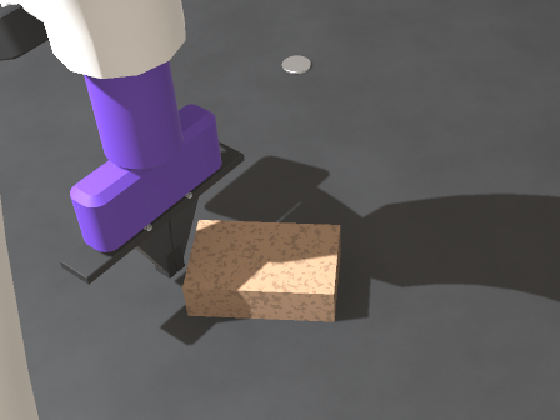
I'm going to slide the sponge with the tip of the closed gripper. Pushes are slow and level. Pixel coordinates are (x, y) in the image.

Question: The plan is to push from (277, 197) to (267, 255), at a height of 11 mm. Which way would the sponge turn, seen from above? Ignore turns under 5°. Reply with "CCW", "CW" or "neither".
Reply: neither
